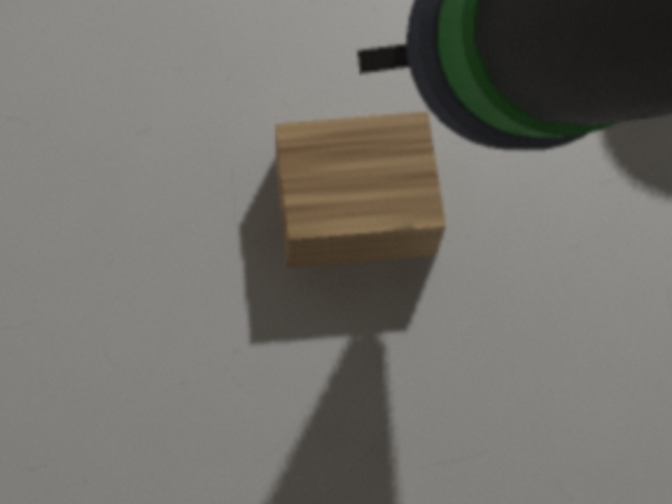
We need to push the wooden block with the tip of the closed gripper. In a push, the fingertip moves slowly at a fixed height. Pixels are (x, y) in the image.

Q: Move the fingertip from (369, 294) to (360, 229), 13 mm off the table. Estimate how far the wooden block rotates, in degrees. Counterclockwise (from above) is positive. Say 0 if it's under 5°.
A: 0
